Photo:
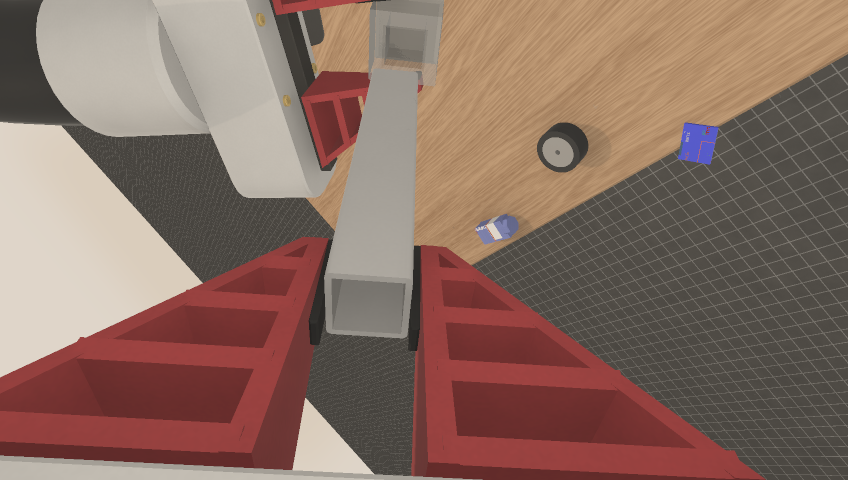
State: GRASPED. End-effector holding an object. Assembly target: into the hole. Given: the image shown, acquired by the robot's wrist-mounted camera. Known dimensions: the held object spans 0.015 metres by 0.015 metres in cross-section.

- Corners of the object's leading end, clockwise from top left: (372, 68), (418, 72), (414, 115), (371, 111)
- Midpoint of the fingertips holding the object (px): (374, 253)
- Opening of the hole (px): (404, 49)
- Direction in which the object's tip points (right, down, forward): [0.01, -0.60, 0.80]
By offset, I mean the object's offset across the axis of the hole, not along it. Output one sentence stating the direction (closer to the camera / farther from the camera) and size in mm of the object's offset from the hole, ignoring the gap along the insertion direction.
The object is 1.8 mm closer to the camera.
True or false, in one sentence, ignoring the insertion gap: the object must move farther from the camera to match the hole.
True, it must move farther from the camera.
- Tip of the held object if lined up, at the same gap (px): (394, 97)
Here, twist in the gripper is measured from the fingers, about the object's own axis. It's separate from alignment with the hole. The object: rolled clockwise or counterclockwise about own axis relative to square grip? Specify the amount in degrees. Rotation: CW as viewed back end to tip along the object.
0°
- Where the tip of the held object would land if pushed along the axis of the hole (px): (404, 45)
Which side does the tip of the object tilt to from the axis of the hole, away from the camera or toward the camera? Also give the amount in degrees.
Away, 5°
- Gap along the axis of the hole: 42.0 mm
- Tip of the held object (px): (394, 92)
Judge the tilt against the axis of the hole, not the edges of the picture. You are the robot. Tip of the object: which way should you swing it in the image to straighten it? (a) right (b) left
a
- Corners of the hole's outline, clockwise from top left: (385, 28), (424, 32), (421, 70), (384, 66)
